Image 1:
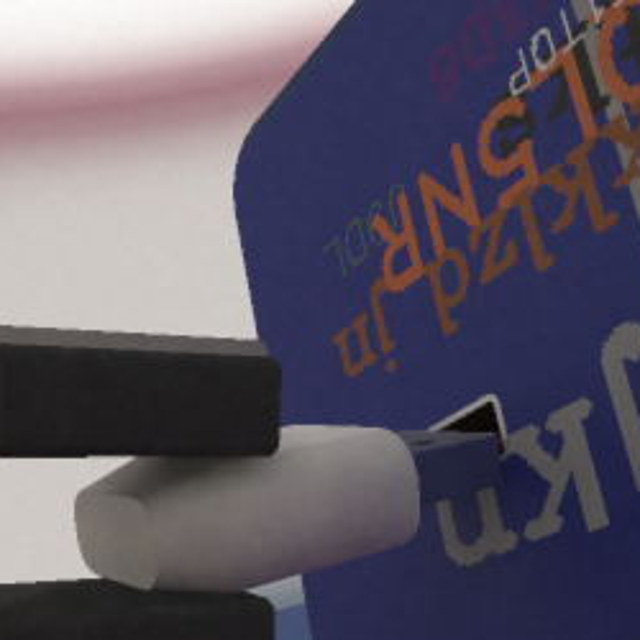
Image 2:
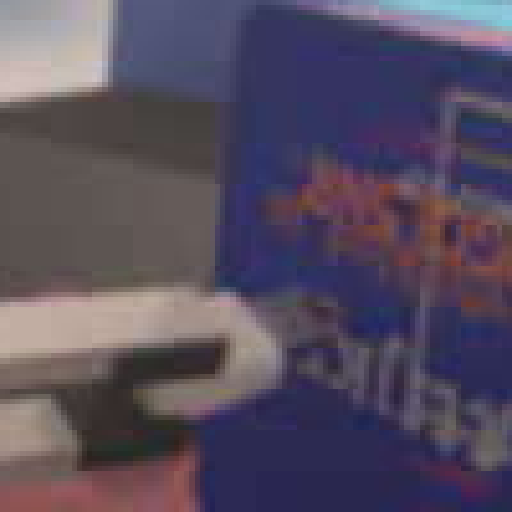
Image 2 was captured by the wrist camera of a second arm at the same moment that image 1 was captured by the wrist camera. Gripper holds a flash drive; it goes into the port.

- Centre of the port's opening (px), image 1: (455, 449)
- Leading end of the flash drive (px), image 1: (451, 455)
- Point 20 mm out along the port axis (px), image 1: (265, 449)
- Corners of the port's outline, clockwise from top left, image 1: (409, 446), (493, 399), (506, 452), (420, 494)
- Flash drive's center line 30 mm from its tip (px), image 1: (163, 525)
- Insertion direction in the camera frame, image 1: [0.87, 0.01, 0.49]
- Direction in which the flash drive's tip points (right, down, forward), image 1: [0.82, -0.16, 0.54]
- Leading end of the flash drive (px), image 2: (309, 319)
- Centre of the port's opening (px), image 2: (312, 313)
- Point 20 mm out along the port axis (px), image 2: (214, 325)
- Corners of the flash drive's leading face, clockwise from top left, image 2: (291, 287), (333, 331), (327, 351), (286, 307)
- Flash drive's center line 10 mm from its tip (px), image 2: (261, 335)
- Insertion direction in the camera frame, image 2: [0.81, -0.01, 0.59]
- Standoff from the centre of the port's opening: 0.9 mm
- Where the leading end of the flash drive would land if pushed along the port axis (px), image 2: (313, 318)
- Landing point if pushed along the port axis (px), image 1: (459, 455)
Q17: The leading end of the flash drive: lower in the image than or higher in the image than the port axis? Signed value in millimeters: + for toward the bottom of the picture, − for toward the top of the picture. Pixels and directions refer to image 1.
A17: 0.6
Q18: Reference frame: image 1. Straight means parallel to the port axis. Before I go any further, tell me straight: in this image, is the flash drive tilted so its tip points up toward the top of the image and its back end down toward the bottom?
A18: Yes
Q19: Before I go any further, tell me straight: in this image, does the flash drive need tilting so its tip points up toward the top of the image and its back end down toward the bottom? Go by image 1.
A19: No
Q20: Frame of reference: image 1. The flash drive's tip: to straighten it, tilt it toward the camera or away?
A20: Toward, by 3.6°.
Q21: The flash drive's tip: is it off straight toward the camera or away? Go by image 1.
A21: Away, by 3.6°.
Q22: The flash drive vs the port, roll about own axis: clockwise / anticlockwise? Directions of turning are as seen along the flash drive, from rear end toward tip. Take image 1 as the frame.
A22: Clockwise
